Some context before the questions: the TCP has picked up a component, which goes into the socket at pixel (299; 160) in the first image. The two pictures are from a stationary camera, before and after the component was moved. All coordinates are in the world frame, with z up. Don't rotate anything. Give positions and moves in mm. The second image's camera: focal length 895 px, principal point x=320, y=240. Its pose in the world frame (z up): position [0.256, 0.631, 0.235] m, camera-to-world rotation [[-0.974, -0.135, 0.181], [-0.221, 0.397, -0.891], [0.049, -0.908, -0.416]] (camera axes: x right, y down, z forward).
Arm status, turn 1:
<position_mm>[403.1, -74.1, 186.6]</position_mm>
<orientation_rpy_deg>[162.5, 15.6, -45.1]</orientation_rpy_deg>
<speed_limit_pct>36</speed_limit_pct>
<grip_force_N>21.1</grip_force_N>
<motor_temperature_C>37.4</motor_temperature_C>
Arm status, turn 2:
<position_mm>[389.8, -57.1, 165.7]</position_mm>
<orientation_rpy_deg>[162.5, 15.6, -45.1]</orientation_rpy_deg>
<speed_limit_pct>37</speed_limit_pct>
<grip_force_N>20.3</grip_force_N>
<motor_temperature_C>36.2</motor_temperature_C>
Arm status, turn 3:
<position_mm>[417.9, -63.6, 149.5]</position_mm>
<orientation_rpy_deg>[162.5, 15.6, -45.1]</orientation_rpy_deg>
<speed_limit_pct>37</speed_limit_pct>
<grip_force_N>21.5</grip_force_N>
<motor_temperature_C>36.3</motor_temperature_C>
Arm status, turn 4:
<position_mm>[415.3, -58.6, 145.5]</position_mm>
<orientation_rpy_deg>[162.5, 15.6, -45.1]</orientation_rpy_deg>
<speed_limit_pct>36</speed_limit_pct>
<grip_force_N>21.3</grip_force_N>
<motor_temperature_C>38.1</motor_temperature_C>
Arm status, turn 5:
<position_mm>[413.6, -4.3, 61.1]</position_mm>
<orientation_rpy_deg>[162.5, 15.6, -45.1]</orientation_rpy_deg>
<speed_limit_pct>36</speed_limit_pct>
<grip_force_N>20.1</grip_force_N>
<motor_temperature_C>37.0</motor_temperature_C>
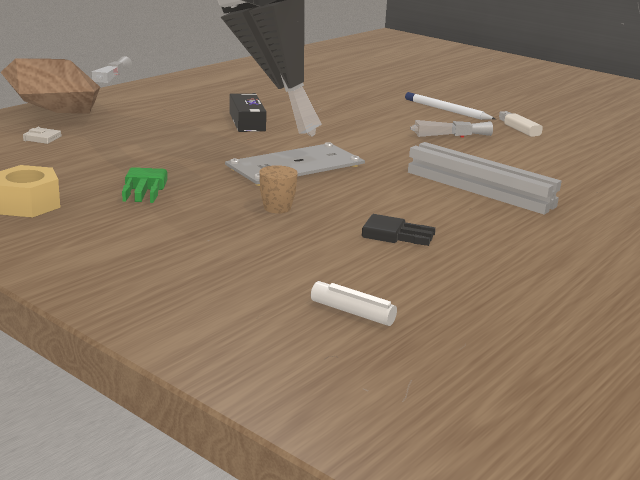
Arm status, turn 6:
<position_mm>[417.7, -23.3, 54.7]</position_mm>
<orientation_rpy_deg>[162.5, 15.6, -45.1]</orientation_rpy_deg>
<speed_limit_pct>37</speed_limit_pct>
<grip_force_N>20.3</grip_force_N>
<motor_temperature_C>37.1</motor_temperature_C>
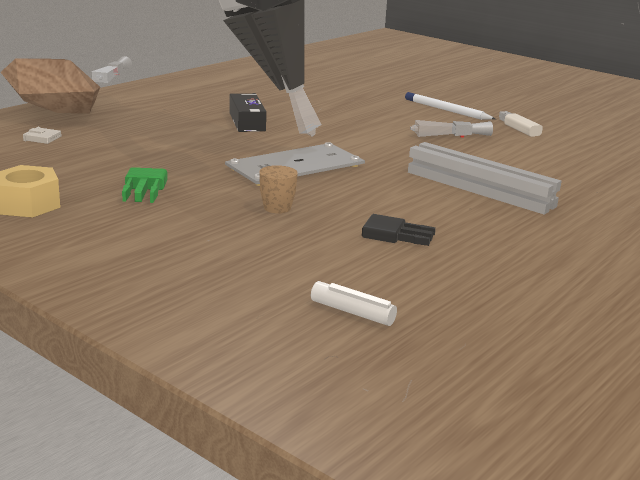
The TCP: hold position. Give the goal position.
[417.7, -23.3, 54.7]
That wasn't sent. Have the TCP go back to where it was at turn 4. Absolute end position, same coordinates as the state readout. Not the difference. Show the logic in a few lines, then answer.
Now at [417.7, -23.3, 54.7]
Move by [-2.4, -35.3, 90.8]
x: 417.7 - 2.4 = 415.3
y: -23.3 - 35.3 = -58.6
z: 54.7 + 90.8 = 145.5
Final answer: [415.3, -58.6, 145.5]
